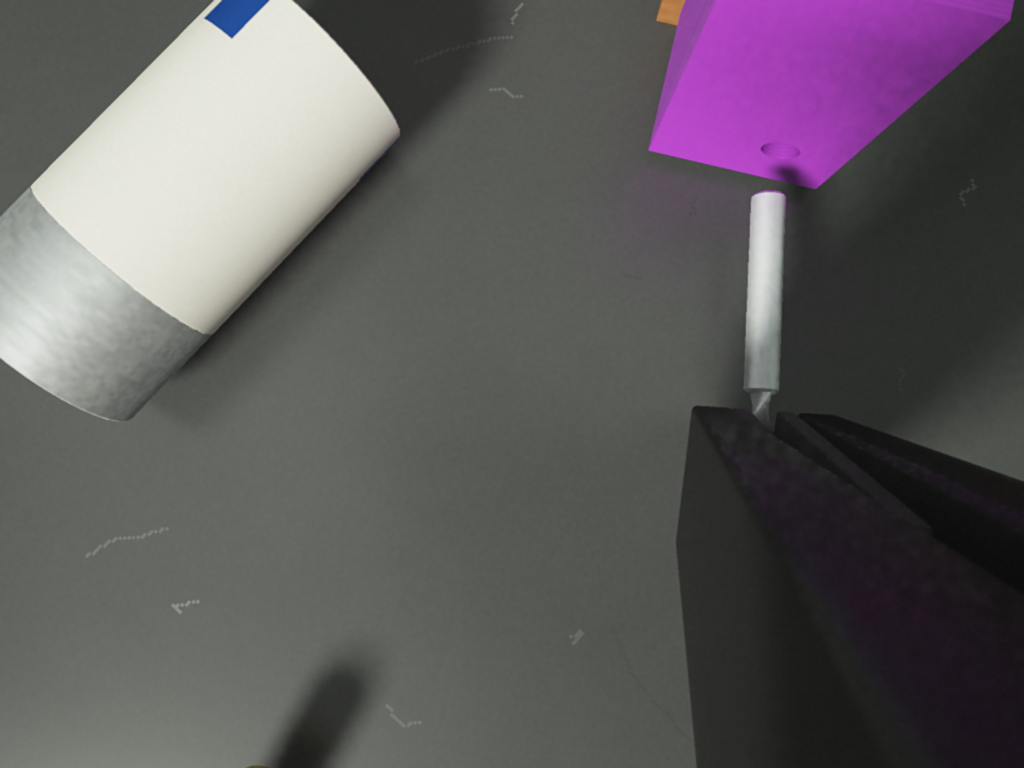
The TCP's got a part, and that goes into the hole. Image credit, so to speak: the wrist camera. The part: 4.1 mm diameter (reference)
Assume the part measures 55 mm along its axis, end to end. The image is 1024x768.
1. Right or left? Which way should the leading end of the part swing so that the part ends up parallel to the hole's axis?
right
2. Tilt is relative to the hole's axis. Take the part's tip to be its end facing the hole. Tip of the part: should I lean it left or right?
Right.
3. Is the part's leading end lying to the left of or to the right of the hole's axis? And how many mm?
0.2 mm left
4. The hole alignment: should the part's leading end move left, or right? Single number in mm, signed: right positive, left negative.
0.2
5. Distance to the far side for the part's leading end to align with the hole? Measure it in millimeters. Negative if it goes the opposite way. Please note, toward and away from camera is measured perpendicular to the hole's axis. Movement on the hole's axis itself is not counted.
-0.2
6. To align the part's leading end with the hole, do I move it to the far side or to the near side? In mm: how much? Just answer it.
0.2 mm to the near side
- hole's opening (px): [780, 150]
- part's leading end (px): [768, 194]
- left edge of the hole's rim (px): [760, 148]
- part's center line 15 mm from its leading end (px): [764, 313]
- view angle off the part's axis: 70.9°
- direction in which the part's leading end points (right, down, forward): [0.07, -0.99, 0.10]
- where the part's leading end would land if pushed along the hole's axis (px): [778, 151]
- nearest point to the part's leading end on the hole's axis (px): [770, 194]
